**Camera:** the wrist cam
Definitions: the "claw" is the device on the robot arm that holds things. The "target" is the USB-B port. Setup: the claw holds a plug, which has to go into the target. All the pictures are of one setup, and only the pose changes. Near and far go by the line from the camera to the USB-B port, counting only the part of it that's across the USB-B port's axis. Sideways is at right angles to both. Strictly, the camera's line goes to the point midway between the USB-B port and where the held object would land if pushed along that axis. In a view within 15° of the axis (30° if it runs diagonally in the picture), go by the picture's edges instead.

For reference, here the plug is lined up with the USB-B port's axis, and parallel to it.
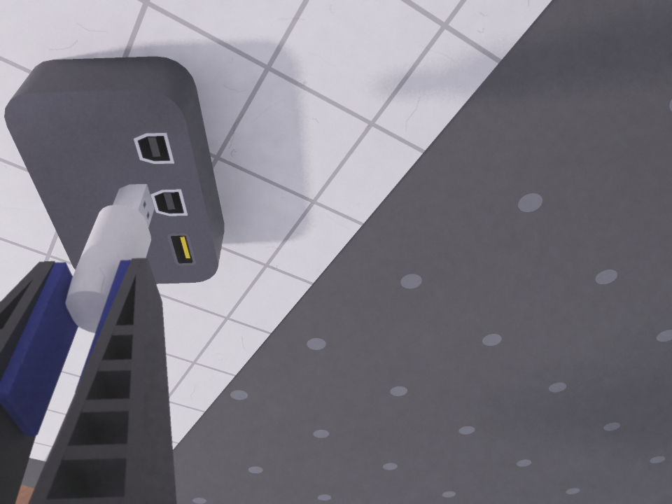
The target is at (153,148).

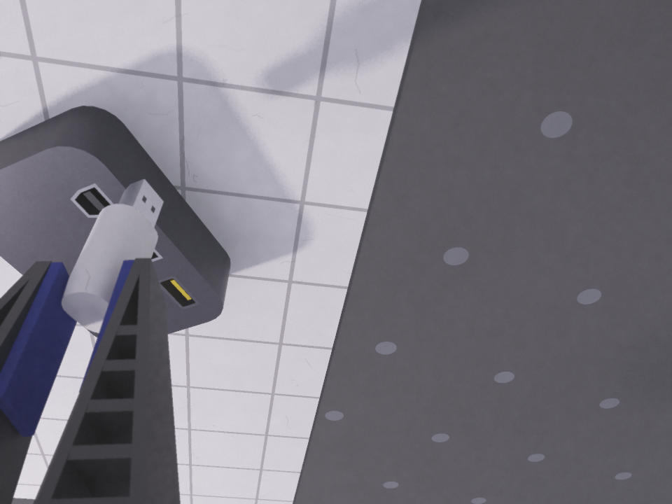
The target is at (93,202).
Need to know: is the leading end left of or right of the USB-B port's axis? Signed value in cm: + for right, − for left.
+1.03

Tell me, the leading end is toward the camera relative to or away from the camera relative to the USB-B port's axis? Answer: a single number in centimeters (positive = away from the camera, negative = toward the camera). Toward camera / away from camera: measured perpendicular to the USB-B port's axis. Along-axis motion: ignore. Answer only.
-1.29

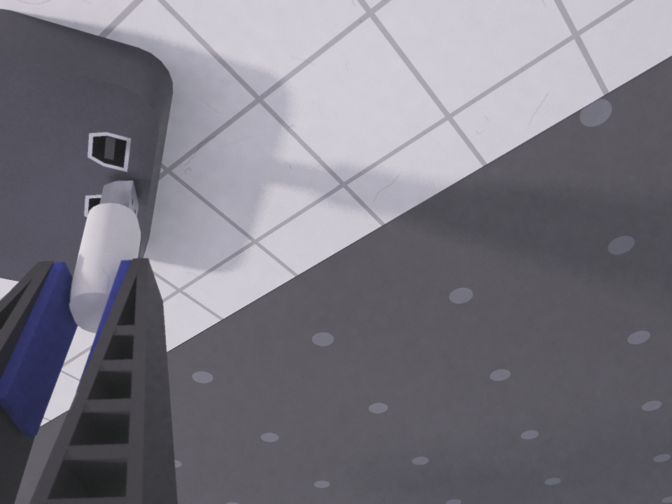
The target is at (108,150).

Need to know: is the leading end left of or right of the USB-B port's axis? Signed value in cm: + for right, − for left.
+0.64

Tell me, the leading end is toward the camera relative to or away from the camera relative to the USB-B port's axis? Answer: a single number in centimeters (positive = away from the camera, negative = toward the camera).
+0.99

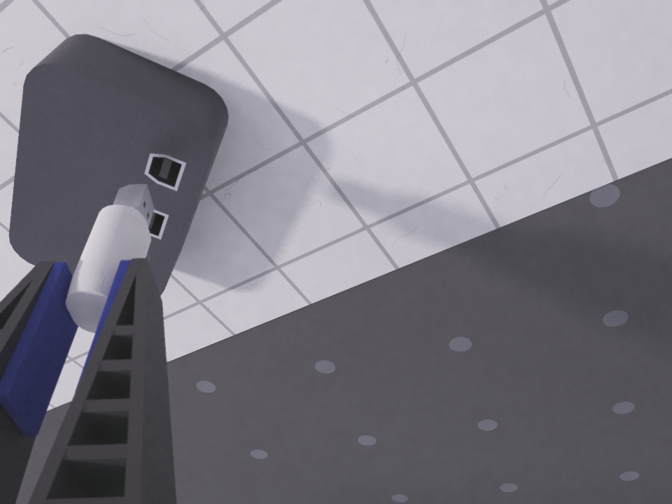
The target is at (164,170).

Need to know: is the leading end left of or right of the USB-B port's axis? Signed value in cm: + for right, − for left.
-0.29

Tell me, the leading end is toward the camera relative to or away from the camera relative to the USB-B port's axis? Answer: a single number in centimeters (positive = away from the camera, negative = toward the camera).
+0.25

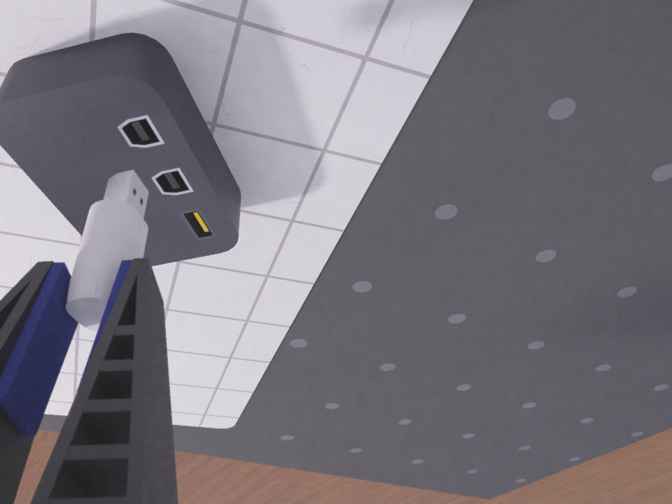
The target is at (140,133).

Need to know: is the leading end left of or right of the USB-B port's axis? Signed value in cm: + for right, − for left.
-0.01

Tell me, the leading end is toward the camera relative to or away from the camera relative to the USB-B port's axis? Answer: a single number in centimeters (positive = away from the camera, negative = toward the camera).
-0.01

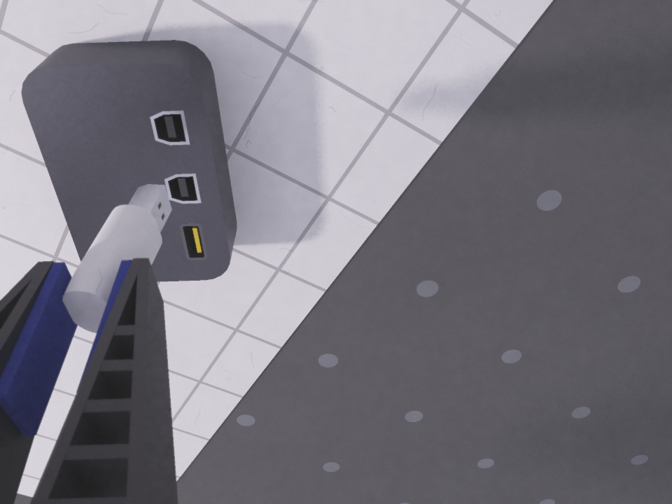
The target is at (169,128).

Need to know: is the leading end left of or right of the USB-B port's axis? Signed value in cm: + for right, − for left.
+0.37

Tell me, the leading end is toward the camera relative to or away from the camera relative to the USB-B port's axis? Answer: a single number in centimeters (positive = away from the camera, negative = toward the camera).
+0.69

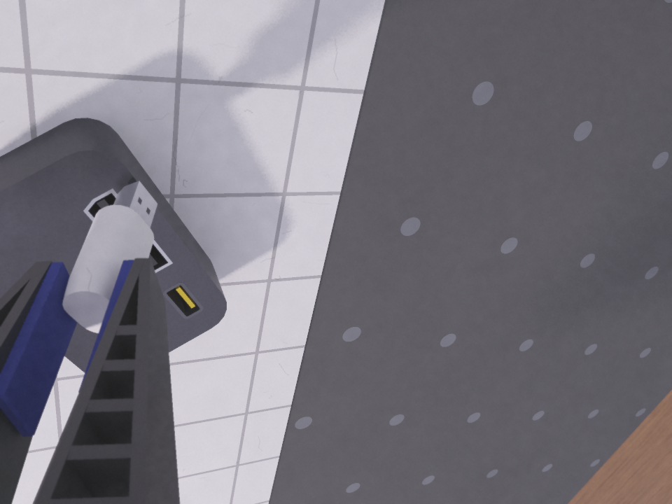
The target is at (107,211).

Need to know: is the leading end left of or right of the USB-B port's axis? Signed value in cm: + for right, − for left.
+0.77

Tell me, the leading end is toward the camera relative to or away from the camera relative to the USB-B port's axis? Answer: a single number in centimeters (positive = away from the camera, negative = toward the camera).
-0.51

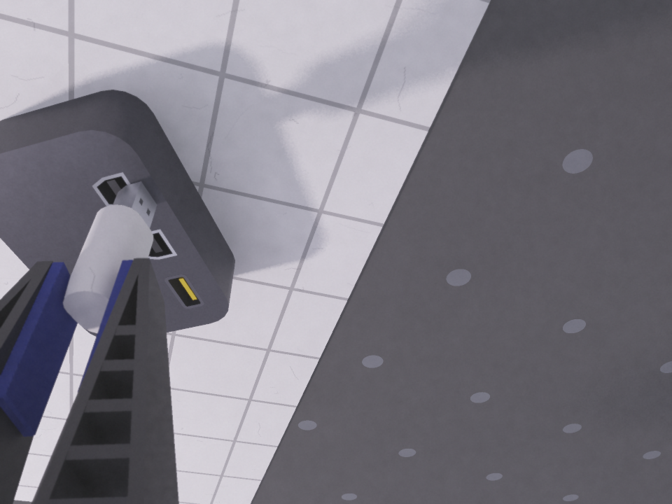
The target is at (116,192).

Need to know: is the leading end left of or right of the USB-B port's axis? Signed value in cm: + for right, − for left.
+0.49
